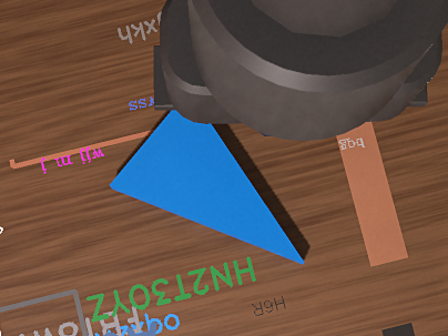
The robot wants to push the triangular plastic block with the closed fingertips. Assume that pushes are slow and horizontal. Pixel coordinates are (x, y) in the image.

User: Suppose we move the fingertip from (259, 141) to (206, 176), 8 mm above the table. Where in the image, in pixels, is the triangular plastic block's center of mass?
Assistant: (200, 180)

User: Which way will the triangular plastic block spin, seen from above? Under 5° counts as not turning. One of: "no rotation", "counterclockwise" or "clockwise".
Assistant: no rotation
